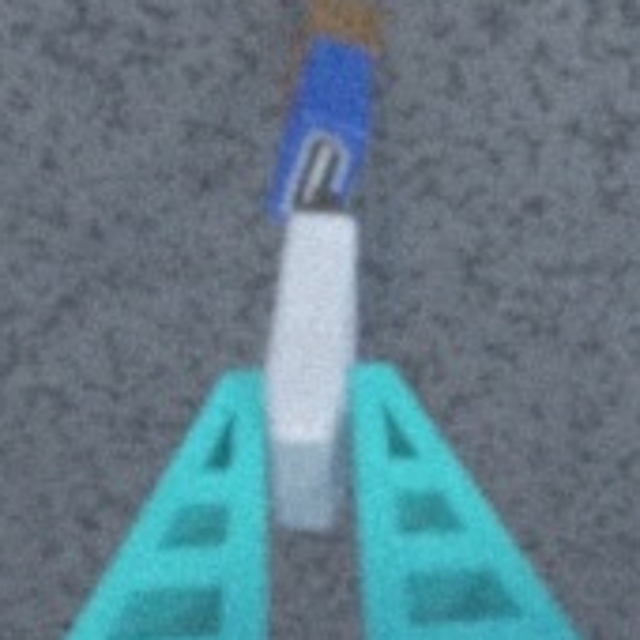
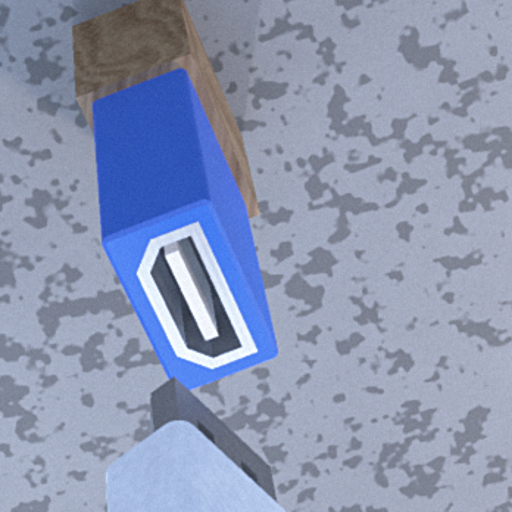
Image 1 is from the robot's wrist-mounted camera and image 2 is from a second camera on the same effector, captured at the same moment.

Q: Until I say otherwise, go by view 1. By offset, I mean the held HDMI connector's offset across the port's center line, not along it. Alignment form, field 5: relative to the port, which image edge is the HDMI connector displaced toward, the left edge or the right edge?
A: Right edge
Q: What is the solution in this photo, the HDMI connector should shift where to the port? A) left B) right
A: A
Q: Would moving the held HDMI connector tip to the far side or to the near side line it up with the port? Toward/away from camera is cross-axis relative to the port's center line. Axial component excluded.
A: Far side
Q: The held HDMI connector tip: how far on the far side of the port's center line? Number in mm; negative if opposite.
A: -3
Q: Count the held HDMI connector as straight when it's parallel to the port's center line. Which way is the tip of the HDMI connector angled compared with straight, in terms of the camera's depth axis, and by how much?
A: Toward the camera, 2°
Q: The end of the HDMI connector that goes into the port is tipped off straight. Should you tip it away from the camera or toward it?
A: away
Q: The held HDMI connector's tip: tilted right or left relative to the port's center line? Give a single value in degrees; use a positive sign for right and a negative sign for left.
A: 0
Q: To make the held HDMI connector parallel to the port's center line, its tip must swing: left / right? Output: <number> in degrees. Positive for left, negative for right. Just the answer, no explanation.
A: 0
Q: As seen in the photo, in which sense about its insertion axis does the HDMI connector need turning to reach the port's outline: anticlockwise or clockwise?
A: clockwise
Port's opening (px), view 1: (317, 177)
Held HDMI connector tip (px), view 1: (327, 224)
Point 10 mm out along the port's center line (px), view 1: (312, 219)
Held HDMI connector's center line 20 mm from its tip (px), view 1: (316, 336)
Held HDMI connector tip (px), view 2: (203, 434)
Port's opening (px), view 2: (192, 301)
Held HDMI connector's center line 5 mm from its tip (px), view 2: (208, 473)
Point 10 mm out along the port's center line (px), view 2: (203, 368)
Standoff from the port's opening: 14 mm
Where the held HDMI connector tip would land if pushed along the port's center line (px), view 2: (188, 332)
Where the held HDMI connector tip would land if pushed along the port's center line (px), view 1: (333, 164)
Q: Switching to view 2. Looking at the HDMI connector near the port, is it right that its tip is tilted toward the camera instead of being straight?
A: No
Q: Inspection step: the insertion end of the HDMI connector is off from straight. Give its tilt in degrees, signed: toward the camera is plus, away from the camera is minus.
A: -2°
